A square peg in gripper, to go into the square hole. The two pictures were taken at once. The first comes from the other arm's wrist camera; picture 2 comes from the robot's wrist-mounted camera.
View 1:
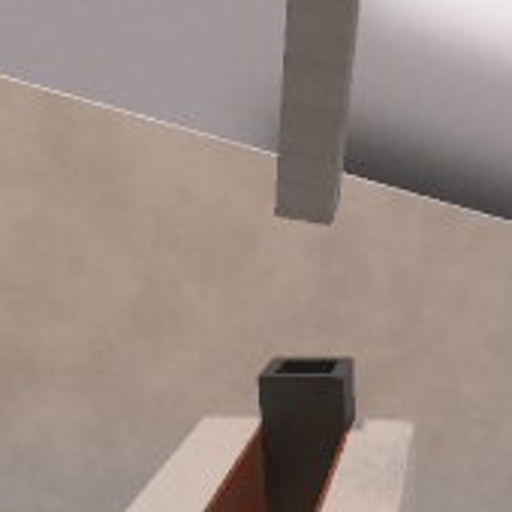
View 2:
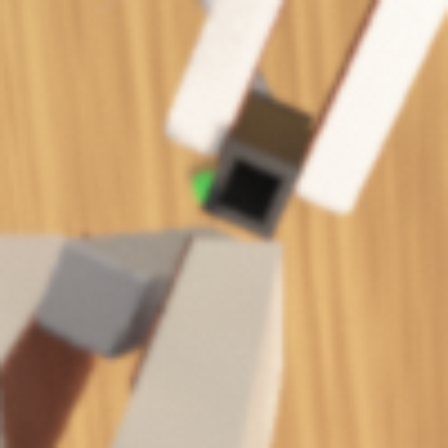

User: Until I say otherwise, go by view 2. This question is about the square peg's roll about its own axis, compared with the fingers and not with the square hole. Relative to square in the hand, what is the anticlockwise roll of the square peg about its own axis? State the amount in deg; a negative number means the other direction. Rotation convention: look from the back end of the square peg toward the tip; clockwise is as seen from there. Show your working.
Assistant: Across its tip, its midline runs from (213, 286) to (233, 240)
Square in the fingers, that would run from (222, 288) to (224, 237)
So it's rolled about 23° clockwise
So: -23
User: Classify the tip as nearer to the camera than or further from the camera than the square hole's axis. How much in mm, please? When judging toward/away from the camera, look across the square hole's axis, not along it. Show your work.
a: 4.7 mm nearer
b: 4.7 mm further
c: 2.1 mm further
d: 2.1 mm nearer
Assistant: View 2: tip at (223, 263), square hole at (250, 191)
View 1: tip at (307, 212), square hole at (307, 366)
Let g be the gap along the axis, d the offset away from view 2's camera, and s the offset to the right in view 2
s ≈ -0.6 mm
In view 2 it looks 11.4 mm out along the axis: 0.3 g + 0.96 d = 11.4
In view 1 it looks 23.2 mm out along the axis: 0.97 g + 0.23 d + 0.02 s = 23.2
Solving: g = 22.8 mm, d = 4.7 mm
So: b
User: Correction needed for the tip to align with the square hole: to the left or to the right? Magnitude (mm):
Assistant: Right, 0.6 mm
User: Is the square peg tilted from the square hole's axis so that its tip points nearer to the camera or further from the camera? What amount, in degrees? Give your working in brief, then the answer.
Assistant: Tip at (223, 263)
50 mm back along its center line: (153, 282)
If it were straight, that would be at (178, 406)
The difference has a component of 102.1 px nearer to the camera
At about 7.82 px/mm, that's 102.1 / 7.82 = 13.1 mm
Its back end leans asin(13.1 / 50) = 15° that way, so its tip points further from the camera
So: Further, 15 degrees
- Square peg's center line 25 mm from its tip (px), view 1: (322, 29)
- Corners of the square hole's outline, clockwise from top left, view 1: (285, 359), (338, 360), (331, 373), (274, 372)
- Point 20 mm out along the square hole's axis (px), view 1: (301, 234)
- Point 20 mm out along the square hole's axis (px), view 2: (238, 229)
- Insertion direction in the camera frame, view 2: [0.11, -0.46, 0.88]
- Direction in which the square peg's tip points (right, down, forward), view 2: [0.16, -0.18, 0.97]
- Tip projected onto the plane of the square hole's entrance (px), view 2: (237, 217)
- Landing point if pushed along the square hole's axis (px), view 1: (313, 359)
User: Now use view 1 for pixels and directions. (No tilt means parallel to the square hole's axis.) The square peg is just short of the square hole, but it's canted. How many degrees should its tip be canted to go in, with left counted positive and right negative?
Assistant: -7°
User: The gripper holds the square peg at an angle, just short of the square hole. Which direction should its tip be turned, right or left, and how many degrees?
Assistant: Right, 7 degrees
